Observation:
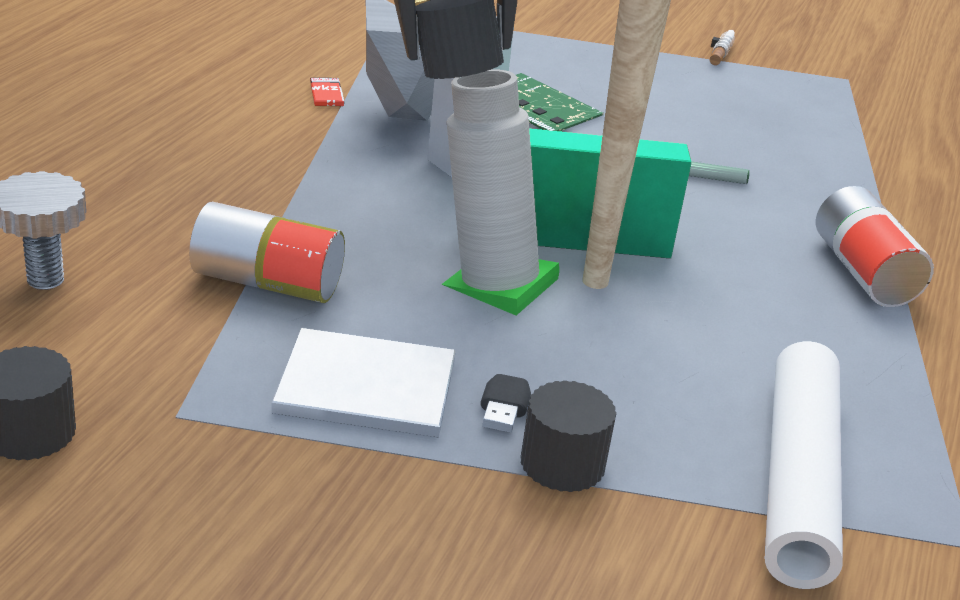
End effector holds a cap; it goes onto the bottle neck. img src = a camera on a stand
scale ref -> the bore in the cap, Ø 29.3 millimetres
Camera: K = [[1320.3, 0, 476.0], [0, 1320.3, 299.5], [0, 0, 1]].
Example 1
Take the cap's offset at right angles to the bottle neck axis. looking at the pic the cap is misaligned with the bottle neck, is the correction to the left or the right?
to the right

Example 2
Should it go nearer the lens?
No

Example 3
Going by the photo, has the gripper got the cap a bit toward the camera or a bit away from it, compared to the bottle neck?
A bit toward the camera, 24.9 mm.

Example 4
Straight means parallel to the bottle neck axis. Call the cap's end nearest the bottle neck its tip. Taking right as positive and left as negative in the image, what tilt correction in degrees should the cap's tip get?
-5°

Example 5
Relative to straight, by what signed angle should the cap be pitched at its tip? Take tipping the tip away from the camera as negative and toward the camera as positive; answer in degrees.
-5°

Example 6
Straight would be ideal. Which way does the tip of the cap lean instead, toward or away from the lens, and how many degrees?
Toward the lens, 5°

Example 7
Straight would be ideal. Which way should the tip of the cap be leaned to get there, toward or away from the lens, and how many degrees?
Away from the lens, 5°
